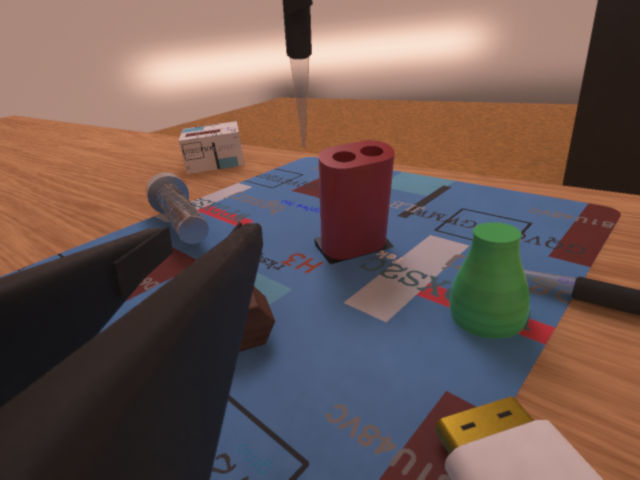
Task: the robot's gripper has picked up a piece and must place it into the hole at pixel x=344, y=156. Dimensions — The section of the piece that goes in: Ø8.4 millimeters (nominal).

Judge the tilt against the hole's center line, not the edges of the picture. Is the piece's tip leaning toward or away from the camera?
It's leaning away from the camera.

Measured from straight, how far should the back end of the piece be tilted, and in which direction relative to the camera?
2°, away from the camera

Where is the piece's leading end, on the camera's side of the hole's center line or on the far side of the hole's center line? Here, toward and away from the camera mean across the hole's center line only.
Camera's side

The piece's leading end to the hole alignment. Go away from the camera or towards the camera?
Away

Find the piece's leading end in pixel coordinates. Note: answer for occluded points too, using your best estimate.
(304, 146)

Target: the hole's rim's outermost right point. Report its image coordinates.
(356, 156)

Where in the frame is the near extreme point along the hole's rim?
(344, 162)

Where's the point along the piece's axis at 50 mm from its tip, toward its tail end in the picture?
(298, 34)

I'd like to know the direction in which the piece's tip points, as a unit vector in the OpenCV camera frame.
[0.02, 0.76, 0.66]

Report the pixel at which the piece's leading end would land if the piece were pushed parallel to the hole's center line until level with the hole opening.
(305, 163)
